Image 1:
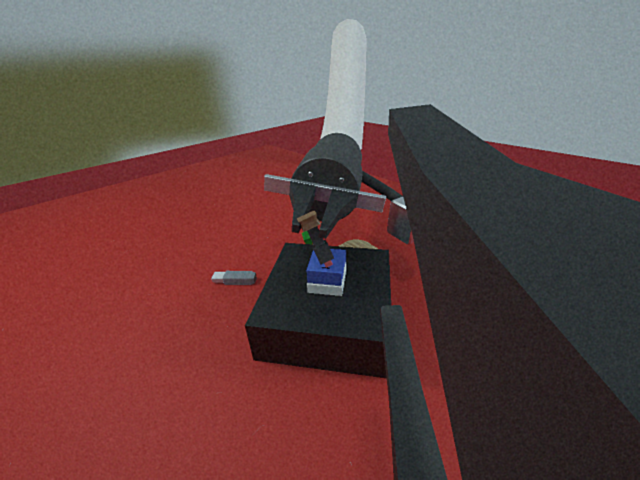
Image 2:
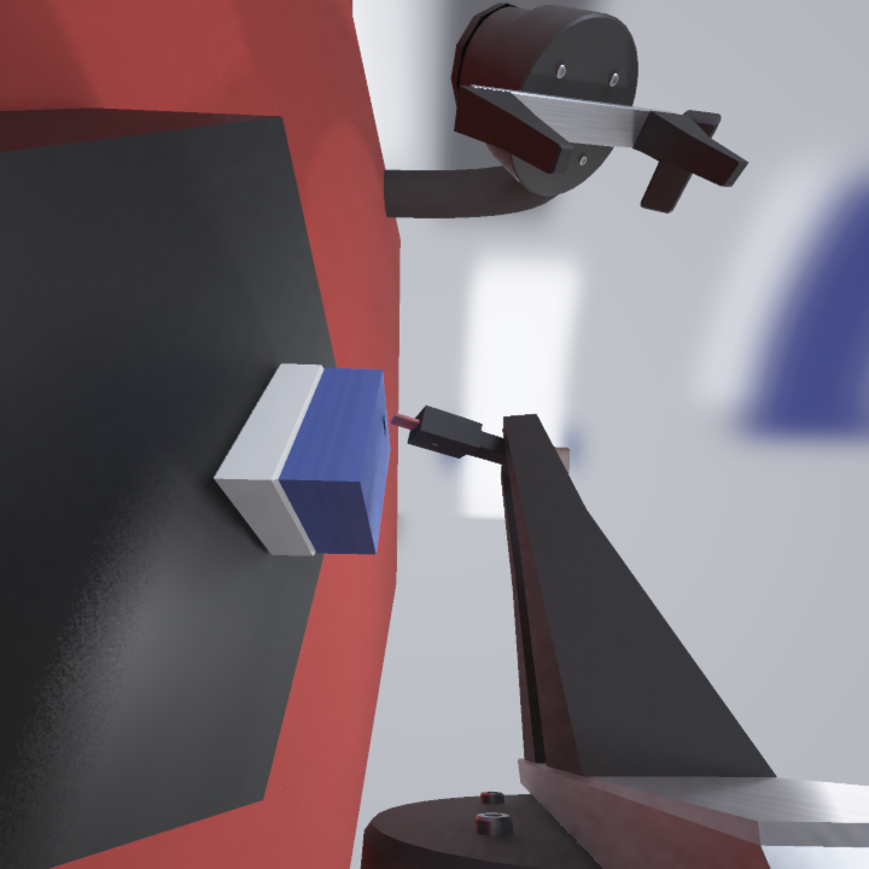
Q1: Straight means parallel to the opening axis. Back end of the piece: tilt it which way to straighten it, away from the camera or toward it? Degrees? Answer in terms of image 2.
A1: Toward the camera, 14°
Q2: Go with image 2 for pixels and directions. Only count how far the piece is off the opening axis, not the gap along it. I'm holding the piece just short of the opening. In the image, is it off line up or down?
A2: up
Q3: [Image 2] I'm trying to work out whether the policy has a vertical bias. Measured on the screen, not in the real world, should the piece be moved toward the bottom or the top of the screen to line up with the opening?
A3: Bottom
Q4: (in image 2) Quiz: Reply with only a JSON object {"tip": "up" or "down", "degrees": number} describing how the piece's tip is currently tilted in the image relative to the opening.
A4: {"tip": "up", "degrees": 15}
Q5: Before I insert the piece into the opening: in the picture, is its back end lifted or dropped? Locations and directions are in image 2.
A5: Dropped
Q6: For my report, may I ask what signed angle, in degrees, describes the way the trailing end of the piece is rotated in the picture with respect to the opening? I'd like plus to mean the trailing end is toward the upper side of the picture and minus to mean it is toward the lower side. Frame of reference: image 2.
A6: -15°
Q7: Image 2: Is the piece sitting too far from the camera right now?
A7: No
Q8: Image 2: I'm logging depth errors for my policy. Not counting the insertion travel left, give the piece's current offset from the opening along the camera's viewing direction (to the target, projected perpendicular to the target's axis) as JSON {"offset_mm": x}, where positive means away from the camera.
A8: {"offset_mm": -2.5}
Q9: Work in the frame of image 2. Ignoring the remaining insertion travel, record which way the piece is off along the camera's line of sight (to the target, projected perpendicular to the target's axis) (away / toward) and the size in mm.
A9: Toward, 2.5 mm
